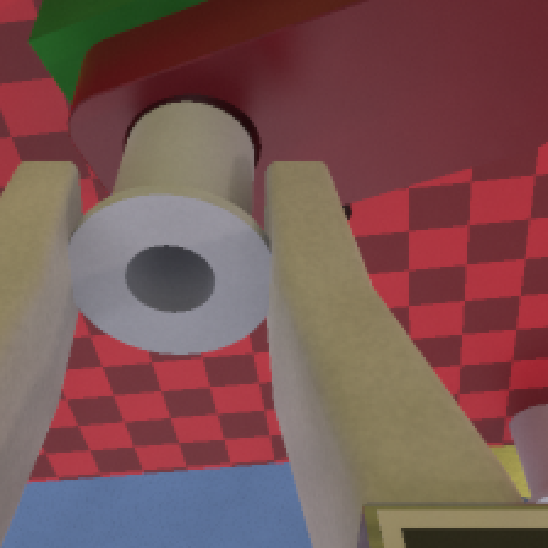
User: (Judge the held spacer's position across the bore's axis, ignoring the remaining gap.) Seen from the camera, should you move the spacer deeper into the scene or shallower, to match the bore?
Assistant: Deeper

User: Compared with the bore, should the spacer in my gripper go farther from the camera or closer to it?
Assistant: It should go farther from the camera.

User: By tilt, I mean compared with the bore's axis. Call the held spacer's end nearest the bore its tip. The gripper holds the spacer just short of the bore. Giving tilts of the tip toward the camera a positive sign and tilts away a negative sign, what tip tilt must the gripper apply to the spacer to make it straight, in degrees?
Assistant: +6°

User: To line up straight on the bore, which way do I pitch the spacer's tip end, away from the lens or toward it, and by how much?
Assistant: Toward the lens, 6°

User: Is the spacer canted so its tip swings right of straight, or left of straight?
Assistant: Right

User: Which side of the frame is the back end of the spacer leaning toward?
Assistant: Left
